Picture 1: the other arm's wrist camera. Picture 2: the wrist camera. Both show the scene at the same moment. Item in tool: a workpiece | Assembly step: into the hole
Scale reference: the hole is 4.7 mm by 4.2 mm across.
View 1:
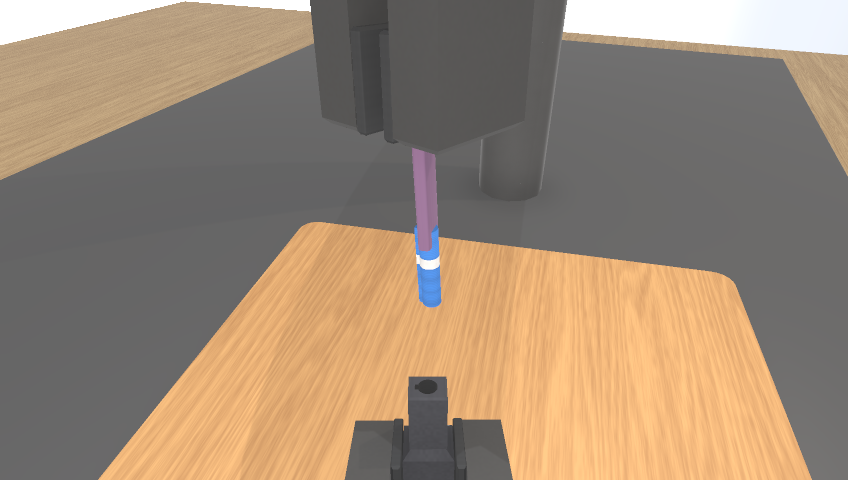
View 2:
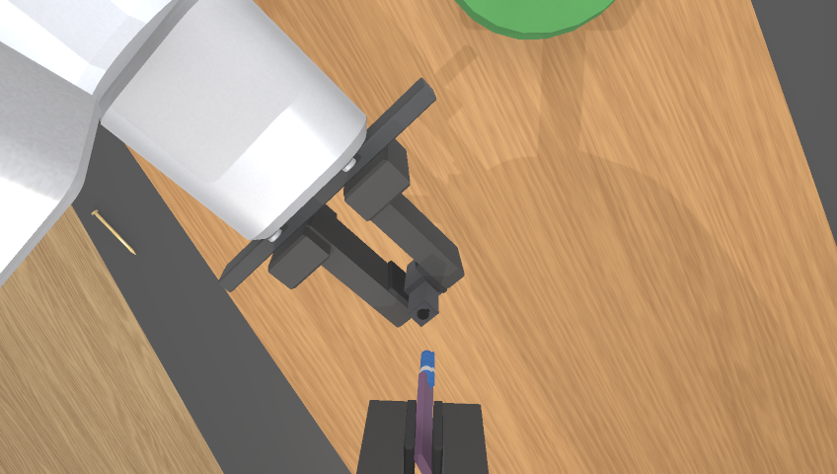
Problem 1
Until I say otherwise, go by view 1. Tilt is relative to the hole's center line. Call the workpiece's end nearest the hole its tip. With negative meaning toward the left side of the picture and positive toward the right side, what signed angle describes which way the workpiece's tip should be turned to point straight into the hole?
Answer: -2.3°
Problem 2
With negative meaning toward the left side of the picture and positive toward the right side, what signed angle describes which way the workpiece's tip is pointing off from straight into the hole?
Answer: +2.3°
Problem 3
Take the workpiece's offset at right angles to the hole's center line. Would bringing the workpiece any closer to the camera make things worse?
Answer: No
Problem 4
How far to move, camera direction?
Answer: 3.6 mm toward the camera.
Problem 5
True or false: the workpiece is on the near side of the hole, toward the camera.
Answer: False
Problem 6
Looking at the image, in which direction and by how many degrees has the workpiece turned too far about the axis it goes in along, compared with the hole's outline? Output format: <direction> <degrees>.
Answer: clockwise 18.3
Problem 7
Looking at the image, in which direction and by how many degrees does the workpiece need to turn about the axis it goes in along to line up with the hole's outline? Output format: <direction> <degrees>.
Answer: counterclockwise 18.3
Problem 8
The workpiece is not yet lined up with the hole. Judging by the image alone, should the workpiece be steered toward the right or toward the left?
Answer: Toward the left
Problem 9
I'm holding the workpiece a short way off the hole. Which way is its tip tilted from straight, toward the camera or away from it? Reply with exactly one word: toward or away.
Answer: away
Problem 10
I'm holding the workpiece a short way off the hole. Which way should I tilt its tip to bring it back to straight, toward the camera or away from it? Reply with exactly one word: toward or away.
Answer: toward
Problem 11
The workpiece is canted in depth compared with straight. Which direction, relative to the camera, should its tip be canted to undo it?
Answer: Toward the camera
